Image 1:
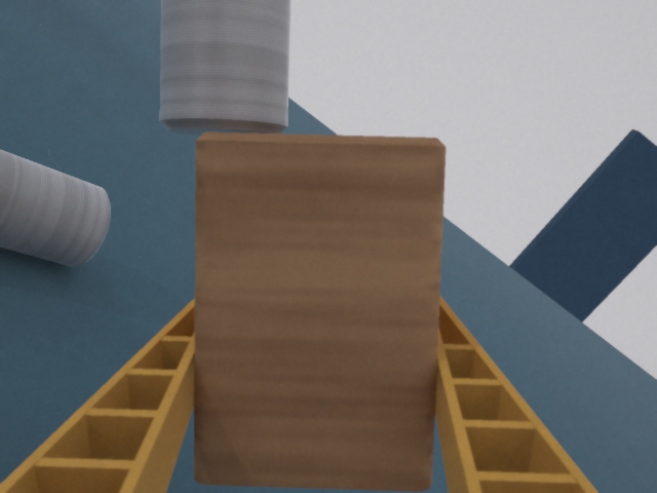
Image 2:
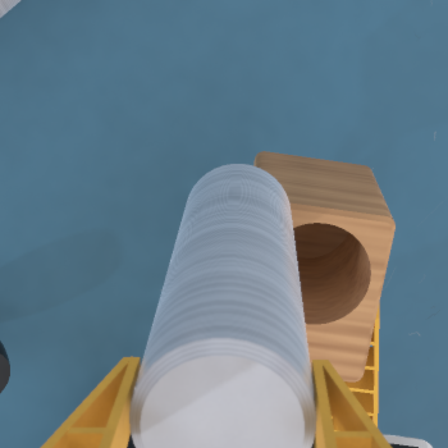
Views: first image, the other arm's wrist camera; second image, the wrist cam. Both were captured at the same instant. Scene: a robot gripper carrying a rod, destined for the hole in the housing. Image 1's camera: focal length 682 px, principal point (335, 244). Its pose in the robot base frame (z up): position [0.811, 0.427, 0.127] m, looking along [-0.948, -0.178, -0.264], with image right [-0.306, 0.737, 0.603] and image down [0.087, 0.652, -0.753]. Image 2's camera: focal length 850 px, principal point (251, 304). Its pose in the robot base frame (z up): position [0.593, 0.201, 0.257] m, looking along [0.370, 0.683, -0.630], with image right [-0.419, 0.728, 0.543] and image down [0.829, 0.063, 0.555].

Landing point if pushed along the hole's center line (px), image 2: (238, 210)
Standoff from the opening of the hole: 2.7 mm
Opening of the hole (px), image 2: (316, 275)
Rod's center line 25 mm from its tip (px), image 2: (236, 241)
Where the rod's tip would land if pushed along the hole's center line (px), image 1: (224, 144)

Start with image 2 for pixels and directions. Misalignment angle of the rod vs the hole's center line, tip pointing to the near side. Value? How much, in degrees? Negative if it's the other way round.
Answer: -1
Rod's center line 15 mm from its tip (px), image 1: (225, 69)
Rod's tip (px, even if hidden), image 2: (238, 213)

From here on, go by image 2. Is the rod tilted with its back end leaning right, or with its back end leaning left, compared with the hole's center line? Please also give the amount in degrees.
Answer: 1° right
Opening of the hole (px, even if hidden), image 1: (329, 144)
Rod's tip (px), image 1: (224, 133)

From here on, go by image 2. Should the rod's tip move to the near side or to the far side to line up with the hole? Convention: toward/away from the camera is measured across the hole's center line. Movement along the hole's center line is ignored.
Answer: Far side

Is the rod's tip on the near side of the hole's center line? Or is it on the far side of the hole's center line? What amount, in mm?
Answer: 20.8 mm to the near side
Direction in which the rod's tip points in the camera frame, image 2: [0.01, -0.39, 0.92]
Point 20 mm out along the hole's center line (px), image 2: (320, 301)

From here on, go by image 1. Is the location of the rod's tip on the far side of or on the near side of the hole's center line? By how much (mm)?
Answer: 19.0 mm to the far side
